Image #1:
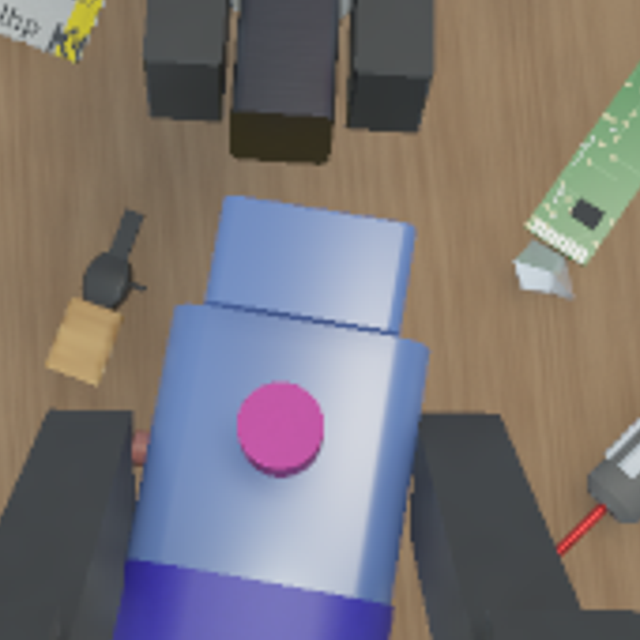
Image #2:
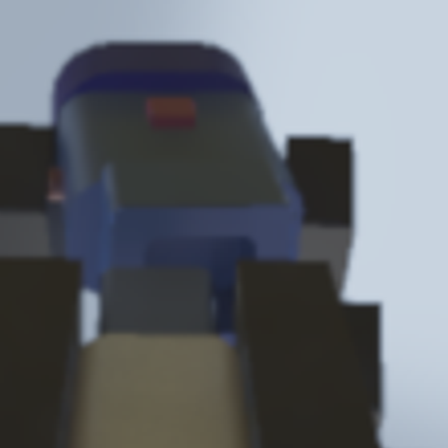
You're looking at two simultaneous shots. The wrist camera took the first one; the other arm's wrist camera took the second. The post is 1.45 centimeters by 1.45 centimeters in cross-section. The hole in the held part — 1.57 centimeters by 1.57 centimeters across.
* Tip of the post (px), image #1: (280, 138)
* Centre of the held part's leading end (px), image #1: (319, 236)
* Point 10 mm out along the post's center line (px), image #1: (276, 202)
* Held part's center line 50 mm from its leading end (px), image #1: (255, 601)
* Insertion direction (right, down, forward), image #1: [0.07, -0.94, 0.34]
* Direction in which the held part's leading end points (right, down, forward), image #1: [0.17, -0.96, 0.20]
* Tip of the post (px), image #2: (156, 319)
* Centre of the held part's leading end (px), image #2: (199, 286)
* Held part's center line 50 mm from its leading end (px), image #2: (158, 138)
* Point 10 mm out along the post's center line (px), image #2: (155, 290)
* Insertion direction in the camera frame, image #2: [-0.02, 0.30, -0.95]
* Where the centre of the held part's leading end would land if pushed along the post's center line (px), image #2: (203, 331)
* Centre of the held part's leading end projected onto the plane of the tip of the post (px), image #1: (324, 136)

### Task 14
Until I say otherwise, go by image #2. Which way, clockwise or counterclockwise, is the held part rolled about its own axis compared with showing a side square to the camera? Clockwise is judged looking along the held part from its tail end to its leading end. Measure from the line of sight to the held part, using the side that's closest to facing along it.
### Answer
Counterclockwise

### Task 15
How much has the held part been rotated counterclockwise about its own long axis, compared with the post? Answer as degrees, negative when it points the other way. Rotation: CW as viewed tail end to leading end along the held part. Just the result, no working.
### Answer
2

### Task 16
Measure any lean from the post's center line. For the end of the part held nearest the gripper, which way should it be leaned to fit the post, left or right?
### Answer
right

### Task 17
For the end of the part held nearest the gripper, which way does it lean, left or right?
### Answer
left

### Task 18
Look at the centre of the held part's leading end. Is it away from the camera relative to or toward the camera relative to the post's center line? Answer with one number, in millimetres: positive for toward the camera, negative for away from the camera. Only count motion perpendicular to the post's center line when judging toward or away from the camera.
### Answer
-1.9

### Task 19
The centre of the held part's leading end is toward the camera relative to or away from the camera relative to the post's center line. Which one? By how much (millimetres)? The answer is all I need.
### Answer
Away, 1.9 mm

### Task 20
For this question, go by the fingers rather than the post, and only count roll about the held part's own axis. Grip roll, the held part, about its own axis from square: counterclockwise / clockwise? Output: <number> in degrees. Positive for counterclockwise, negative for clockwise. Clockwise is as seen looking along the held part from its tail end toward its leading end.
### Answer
1

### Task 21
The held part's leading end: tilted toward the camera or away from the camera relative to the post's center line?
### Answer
Away

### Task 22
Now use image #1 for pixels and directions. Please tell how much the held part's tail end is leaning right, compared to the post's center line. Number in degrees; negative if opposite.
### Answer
-6

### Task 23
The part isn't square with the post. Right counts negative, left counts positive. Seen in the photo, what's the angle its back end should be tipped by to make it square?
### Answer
-6°
